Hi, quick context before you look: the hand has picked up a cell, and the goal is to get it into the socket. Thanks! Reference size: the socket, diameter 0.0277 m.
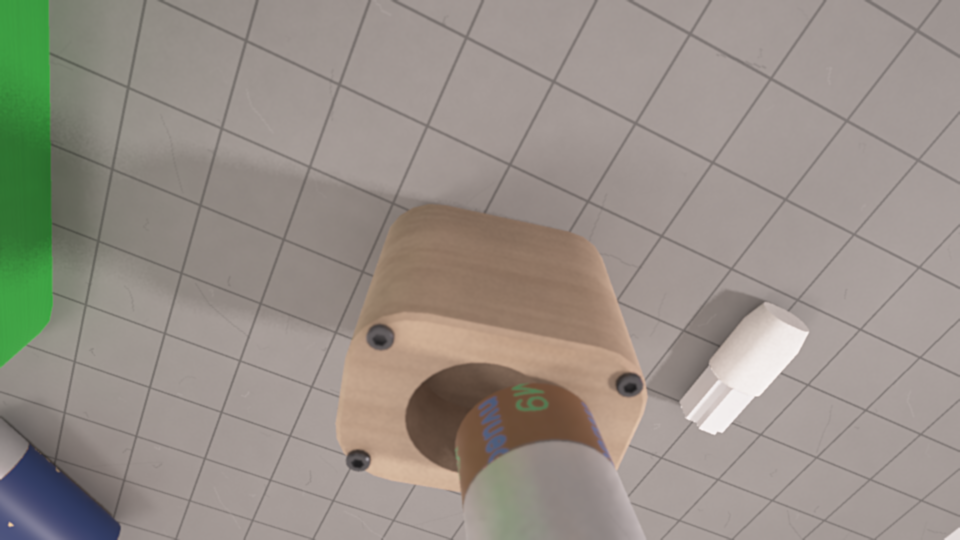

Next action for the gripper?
Tilt the cell's back end 7.9 degrees left, pivoting on its leading end. Move the cell 8.4 mm left and 2.6 mm towards the camera. Then guide it straight in.
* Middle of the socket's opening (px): (479, 422)
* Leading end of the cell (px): (525, 438)
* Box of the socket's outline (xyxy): [405, 362, 553, 475]
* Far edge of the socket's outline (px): (482, 475)
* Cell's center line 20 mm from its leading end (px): (550, 528)
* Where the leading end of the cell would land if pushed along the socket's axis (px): (525, 432)
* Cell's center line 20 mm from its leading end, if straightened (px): (532, 532)
